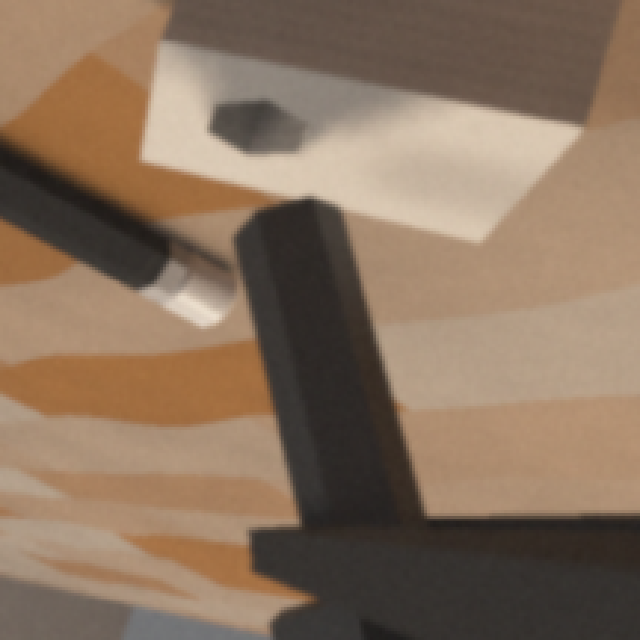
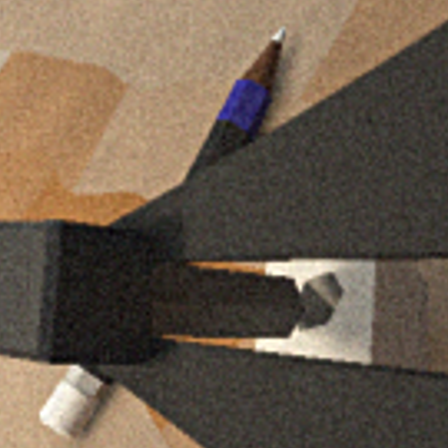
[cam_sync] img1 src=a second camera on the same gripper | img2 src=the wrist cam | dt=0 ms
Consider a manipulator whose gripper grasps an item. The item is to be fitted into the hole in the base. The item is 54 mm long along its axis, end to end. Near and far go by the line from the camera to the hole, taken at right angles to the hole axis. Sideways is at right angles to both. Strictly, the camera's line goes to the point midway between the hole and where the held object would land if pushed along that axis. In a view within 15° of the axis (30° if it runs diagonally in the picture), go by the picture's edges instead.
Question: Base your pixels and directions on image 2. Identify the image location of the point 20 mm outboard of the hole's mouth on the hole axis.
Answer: [242, 232]
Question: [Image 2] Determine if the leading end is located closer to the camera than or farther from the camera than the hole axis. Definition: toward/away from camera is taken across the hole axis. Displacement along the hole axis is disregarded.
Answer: Closer
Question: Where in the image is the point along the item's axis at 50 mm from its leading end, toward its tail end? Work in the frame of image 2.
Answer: [33, 290]
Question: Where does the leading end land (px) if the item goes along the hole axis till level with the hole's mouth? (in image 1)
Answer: [310, 147]
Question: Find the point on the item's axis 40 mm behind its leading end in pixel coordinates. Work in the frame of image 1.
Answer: [389, 625]
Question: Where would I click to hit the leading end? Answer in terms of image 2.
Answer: [278, 307]
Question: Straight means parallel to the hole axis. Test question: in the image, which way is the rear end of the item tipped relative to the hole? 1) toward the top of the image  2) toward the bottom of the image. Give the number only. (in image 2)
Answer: 2
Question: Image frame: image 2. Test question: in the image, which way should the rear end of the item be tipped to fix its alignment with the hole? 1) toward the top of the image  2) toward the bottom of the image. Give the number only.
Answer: 1
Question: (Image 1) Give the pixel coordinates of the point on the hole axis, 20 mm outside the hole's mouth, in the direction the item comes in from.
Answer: [193, 305]
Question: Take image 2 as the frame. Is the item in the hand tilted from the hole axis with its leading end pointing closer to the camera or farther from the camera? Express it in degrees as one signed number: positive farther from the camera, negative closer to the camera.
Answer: 22
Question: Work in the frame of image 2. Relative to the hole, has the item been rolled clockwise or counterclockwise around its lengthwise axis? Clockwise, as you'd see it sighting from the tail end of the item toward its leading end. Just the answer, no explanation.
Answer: Clockwise
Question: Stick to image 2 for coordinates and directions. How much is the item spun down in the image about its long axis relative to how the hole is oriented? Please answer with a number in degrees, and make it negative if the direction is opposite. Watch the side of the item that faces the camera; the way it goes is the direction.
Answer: 16
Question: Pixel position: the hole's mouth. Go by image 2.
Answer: [316, 301]
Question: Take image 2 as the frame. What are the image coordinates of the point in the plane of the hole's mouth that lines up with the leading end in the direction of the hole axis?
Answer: [307, 334]
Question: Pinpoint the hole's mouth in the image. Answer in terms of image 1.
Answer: [256, 128]
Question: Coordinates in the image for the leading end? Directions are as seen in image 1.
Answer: [284, 220]
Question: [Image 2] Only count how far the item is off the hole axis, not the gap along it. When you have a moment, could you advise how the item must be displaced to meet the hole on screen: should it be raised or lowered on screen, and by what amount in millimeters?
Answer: Raised, 5 mm
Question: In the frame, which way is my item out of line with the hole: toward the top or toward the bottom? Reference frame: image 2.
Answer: bottom
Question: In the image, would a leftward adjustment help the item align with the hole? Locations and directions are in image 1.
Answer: Yes
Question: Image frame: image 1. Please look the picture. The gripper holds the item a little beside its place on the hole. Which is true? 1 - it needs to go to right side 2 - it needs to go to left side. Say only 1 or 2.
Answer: 2
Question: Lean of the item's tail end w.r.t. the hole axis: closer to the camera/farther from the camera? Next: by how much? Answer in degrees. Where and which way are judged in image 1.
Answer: Closer, 1 deg
